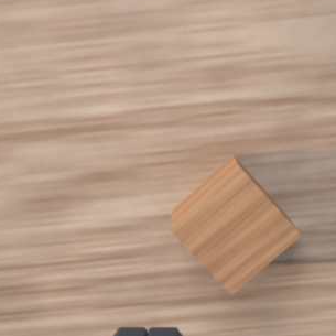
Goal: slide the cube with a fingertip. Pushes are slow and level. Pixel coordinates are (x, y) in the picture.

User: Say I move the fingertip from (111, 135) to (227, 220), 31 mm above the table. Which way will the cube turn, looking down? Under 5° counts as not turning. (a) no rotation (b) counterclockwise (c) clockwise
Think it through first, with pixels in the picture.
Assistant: In the picture, it goes mostly right.
The center of mass is at (232, 221). Projected to the push's height, it's at (233, 226).
The push's line passes through the center of mass.
Pushing right, through the center of mass, slides it with almost no turn.
Answer: a
